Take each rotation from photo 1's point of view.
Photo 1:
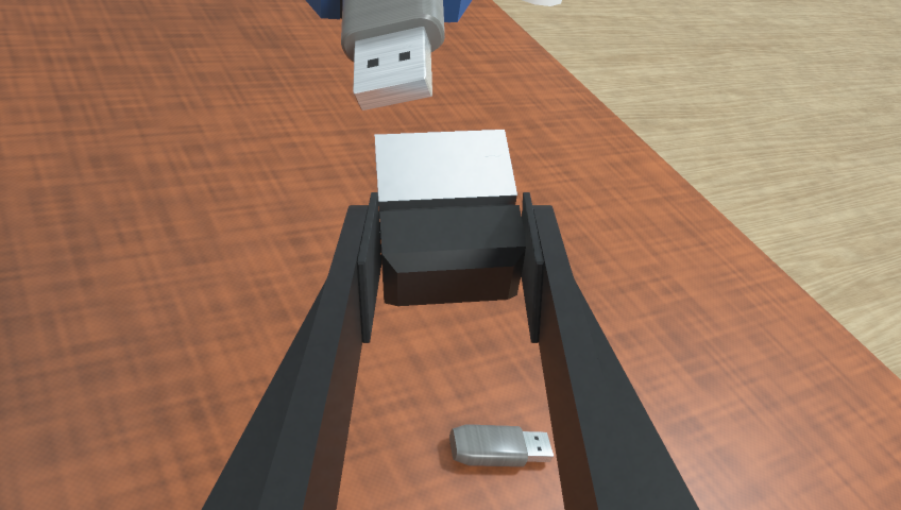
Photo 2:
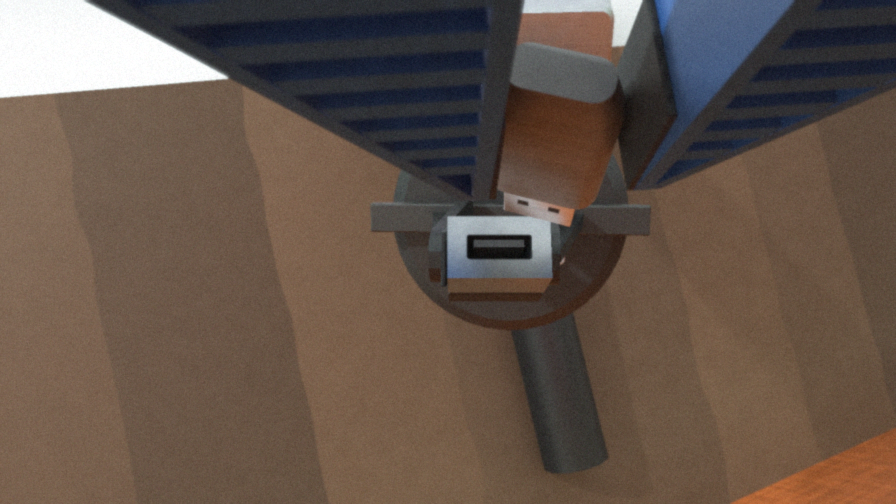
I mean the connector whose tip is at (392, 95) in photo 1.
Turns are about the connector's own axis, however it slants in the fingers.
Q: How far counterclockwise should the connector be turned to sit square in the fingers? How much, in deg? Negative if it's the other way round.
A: -21
